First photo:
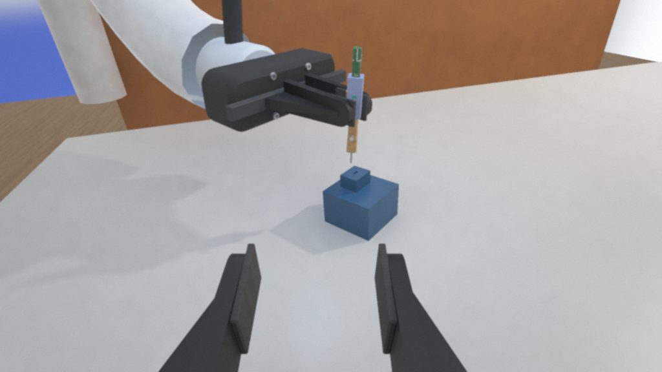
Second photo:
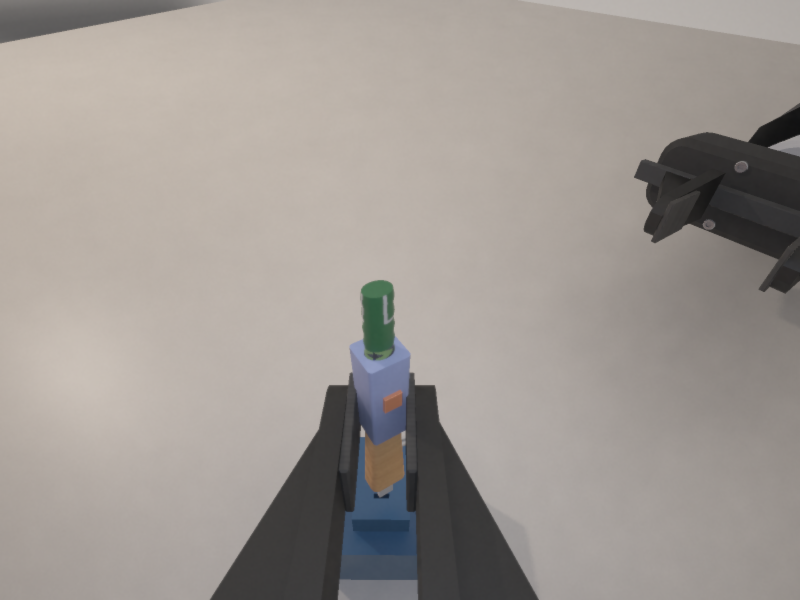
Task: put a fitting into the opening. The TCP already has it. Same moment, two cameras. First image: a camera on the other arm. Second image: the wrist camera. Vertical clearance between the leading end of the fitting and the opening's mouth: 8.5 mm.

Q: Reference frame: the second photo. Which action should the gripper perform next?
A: Swing the fitting's upper end 4.7° towards the camera, pivoting on its tip. Roll it 31.8° clockwise, as seen from its upper end. Shift the fitting 1 mm left and 3 mm away from the camera. Then guide it straight in.
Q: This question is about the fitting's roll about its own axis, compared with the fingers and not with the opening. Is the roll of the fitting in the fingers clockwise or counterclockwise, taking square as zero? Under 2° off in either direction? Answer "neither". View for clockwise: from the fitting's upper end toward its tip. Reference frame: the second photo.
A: counterclockwise
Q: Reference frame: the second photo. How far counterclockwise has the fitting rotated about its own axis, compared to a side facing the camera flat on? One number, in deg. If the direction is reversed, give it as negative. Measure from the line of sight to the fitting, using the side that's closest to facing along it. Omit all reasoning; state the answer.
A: 28.0
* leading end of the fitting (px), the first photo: (351, 161)
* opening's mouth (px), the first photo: (355, 172)
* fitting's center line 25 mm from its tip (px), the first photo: (353, 127)
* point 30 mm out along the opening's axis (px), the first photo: (354, 132)
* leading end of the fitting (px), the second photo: (385, 492)
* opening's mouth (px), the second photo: (381, 495)
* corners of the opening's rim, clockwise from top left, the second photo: (373, 493), (389, 493), (389, 498), (373, 498)
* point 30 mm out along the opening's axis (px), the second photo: (380, 447)
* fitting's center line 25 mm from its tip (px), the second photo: (383, 442)
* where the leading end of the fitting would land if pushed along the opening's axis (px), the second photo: (385, 504)
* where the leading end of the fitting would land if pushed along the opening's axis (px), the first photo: (351, 172)
